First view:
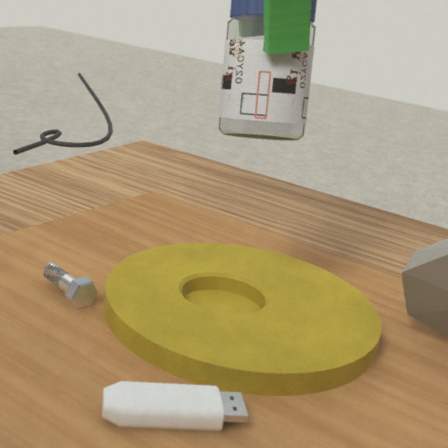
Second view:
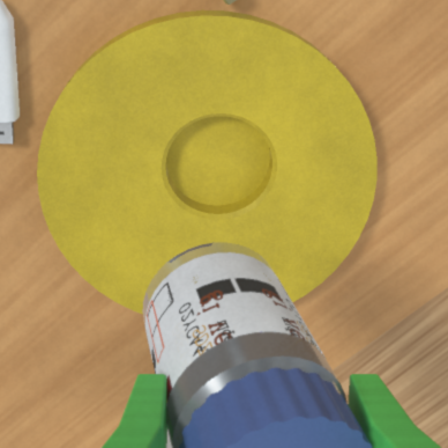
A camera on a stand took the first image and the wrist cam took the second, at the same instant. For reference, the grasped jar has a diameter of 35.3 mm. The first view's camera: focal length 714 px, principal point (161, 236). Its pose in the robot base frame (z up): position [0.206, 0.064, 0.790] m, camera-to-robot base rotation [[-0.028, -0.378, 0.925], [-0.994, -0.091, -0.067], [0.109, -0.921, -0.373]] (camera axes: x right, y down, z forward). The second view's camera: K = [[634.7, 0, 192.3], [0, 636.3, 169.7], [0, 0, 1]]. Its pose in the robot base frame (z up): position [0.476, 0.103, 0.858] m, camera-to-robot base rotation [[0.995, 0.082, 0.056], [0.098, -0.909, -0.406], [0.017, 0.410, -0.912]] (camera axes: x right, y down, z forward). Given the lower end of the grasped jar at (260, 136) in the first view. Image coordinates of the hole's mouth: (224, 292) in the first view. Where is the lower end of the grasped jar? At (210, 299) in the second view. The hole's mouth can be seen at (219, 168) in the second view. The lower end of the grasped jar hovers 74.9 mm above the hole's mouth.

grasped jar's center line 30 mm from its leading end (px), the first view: (267, 61)
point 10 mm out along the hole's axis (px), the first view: (227, 272)
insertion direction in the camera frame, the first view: [-0.11, 0.92, 0.37]
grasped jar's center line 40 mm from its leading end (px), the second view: (255, 413)
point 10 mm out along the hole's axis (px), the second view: (220, 180)
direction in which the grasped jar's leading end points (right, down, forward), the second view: [-0.20, -0.39, 0.90]
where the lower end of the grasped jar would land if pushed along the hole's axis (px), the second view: (201, 176)
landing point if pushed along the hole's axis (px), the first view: (233, 298)

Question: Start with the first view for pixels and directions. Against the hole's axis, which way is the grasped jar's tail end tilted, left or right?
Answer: left

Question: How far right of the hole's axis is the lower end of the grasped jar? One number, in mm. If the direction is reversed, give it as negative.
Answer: 4.8

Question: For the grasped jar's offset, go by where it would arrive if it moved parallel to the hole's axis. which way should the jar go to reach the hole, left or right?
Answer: left

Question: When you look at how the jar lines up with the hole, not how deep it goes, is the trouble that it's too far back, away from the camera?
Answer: No

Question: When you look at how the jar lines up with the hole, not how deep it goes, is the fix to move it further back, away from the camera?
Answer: Yes

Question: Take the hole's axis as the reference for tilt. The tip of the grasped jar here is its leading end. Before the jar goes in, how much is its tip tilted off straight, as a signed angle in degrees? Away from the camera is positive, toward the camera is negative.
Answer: -10°

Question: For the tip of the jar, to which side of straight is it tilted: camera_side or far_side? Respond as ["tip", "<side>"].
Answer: ["tip", "camera_side"]

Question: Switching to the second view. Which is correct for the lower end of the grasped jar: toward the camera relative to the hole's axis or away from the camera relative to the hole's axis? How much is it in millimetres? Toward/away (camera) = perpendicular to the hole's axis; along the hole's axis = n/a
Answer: away, 2.4 mm

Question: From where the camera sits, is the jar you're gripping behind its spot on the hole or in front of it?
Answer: Behind

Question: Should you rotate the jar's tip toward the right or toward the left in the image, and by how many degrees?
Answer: Toward the right, 11°
